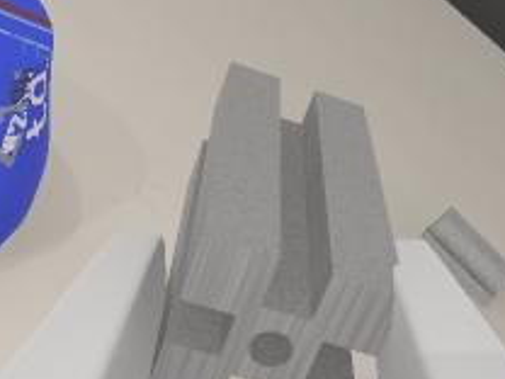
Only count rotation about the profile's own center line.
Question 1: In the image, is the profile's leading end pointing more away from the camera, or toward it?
Away
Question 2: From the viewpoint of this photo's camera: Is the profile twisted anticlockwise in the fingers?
No
